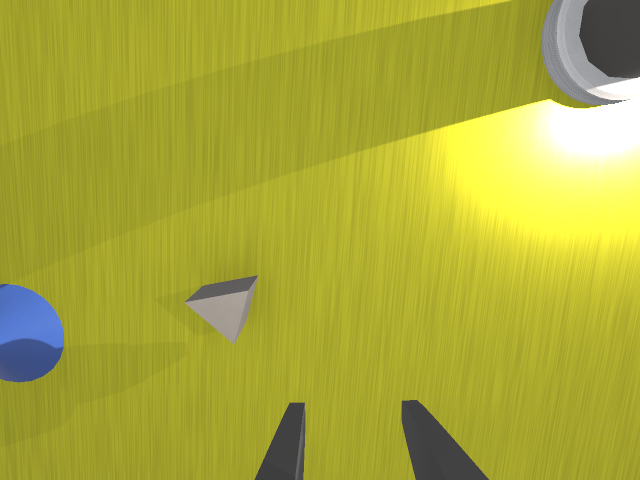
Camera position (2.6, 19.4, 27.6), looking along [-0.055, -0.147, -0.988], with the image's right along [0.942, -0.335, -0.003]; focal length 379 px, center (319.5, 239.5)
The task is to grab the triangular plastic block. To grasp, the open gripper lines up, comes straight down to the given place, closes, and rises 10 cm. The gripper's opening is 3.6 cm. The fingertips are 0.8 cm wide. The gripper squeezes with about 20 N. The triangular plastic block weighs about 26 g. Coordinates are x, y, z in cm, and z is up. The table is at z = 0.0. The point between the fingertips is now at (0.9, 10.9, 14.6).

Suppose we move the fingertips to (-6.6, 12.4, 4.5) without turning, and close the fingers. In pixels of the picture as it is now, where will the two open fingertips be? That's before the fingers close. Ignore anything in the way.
(194, 332) and (250, 331)

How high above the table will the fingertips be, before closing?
4.5 cm

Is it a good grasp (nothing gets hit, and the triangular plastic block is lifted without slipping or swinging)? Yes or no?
No
